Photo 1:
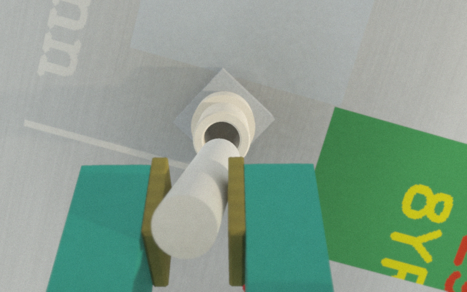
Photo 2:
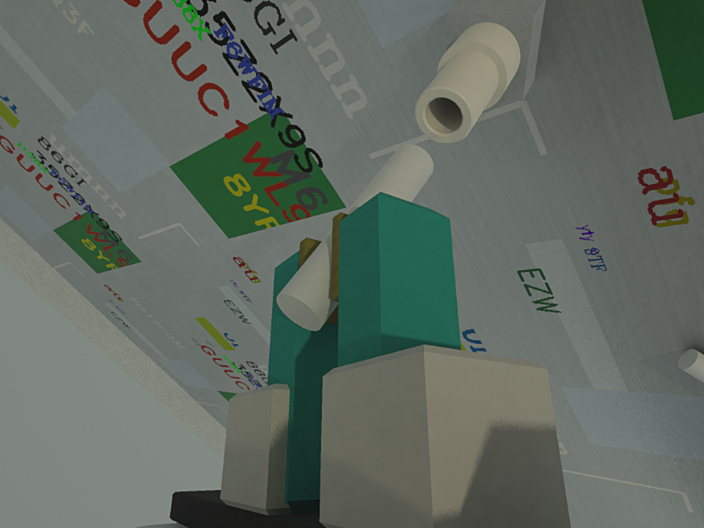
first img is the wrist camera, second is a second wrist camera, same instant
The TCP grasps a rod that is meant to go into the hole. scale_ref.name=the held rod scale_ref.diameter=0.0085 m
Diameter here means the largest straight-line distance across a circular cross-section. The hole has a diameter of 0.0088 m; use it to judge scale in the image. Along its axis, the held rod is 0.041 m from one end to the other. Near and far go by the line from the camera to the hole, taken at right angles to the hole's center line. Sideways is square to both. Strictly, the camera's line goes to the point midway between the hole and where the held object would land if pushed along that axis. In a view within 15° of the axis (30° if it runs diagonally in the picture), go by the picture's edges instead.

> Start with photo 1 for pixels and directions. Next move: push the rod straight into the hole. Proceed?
Not yet. Swing the rod's back end 5° right, pivoting on its tip. Move the rod 0.8 mm up in the image. Then push it straight in.
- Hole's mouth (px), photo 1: (221, 140)
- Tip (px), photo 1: (219, 158)
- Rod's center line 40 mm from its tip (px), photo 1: (186, 223)
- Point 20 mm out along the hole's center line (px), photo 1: (219, 157)
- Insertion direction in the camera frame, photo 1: [0.00, -0.19, 0.98]
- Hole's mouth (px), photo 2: (442, 117)
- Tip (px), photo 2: (414, 162)
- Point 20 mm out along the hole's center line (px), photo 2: (407, 165)
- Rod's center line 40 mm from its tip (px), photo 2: (303, 306)
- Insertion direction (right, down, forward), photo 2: [0.46, -0.66, 0.59]
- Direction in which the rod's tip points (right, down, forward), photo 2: [0.51, -0.68, 0.52]
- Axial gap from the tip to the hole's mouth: 17.8 mm
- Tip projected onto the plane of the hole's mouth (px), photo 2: (444, 119)
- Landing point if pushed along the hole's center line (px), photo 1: (221, 143)
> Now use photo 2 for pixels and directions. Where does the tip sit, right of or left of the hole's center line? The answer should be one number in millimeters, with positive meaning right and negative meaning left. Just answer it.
0.7
